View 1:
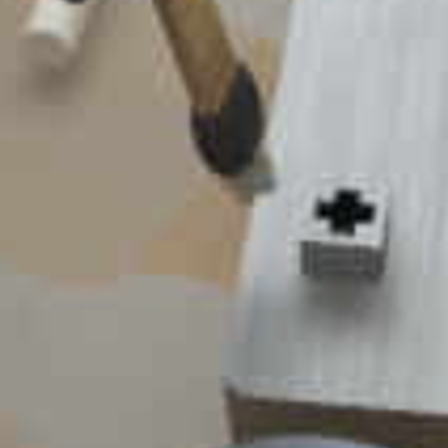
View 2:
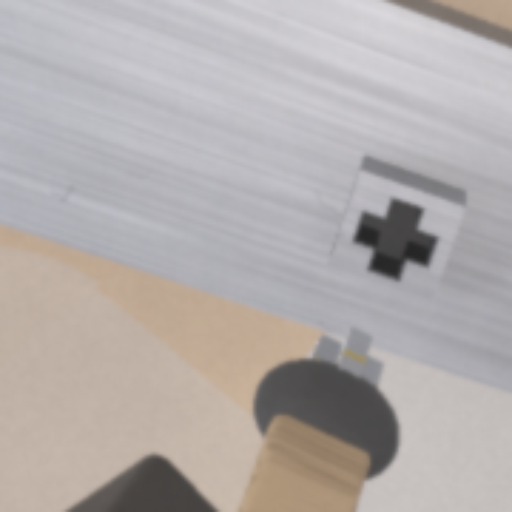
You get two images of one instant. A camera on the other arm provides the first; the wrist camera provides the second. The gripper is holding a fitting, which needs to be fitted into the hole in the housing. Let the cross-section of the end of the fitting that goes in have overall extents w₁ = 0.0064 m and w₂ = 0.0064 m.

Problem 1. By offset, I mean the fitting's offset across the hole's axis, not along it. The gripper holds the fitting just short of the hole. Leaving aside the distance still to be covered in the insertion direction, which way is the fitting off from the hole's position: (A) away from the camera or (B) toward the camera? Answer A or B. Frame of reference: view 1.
A

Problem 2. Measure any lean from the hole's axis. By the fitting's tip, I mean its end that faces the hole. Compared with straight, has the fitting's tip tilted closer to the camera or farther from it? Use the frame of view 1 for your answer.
Closer to the camera.

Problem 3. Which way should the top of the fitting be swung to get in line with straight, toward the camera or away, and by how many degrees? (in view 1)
Toward the camera, 4°

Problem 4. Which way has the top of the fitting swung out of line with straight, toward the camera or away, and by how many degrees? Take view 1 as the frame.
Away from the camera, 4°

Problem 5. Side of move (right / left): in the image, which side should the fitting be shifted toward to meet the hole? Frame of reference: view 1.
Right

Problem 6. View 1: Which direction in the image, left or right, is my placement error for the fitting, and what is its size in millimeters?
Left, 11.2 mm

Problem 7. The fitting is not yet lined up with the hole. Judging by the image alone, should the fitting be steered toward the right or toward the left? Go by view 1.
Toward the right

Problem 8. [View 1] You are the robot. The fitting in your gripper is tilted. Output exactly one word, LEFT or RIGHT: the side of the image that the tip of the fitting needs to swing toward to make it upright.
LEFT

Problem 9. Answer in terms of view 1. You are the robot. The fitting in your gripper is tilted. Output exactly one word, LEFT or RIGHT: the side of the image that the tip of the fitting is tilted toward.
RIGHT

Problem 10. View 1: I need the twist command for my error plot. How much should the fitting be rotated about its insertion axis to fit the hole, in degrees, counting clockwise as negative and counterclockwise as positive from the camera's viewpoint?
8°

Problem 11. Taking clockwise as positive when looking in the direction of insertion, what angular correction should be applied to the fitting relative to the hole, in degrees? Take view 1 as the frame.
-8°

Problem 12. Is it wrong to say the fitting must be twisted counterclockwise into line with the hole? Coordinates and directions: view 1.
No
